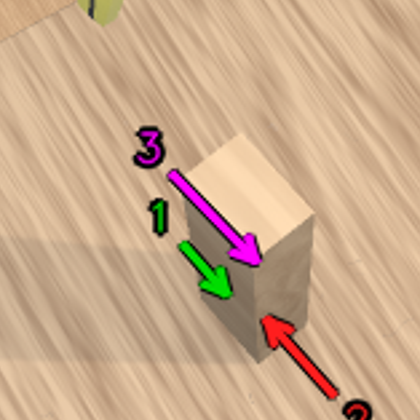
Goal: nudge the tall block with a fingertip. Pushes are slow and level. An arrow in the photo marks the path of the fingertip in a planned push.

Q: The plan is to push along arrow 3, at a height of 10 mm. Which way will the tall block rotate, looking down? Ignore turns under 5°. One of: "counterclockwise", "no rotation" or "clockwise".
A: clockwise
